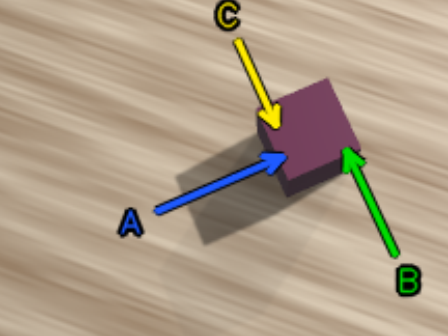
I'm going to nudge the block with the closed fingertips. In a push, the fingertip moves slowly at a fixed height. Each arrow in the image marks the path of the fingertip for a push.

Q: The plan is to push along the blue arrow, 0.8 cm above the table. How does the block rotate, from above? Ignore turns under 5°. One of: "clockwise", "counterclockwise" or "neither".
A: neither
